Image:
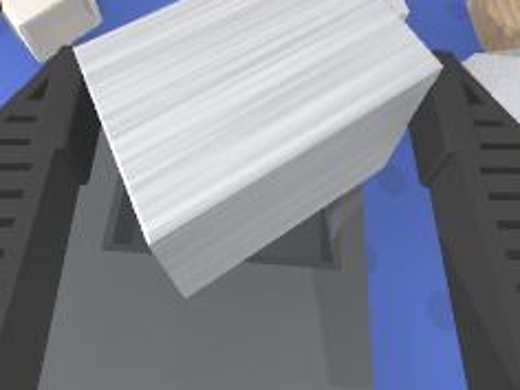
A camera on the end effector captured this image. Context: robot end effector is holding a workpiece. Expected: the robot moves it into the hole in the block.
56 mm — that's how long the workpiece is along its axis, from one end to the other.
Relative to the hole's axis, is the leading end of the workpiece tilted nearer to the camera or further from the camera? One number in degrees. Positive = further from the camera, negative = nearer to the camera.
-1

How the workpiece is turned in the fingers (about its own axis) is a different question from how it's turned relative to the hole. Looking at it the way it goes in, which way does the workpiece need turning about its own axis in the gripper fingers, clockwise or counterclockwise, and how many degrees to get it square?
30° clockwise

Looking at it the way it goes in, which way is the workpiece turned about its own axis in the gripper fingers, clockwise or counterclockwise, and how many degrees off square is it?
30° counterclockwise

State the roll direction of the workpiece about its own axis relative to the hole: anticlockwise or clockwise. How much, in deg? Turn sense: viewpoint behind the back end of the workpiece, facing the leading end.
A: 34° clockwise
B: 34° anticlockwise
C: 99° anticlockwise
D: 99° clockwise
B

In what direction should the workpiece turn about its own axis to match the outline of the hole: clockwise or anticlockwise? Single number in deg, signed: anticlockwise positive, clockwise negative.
-34

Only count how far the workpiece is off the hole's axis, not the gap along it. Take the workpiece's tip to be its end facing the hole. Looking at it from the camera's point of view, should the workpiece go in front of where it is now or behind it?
behind

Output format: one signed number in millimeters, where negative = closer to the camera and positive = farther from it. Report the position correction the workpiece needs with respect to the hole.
1
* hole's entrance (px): [229, 174]
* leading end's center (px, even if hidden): [255, 161]
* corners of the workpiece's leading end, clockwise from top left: [130, 155], [306, 60], [380, 167], [186, 295]
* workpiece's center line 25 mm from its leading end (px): [255, 123]
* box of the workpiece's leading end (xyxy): [130, 60, 380, 295]
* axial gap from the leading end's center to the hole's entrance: 0.014 m
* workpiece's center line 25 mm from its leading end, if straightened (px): [257, 125]
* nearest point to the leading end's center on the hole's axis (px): [228, 157]
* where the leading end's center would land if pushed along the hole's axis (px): [253, 177]
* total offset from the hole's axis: 0.007 m
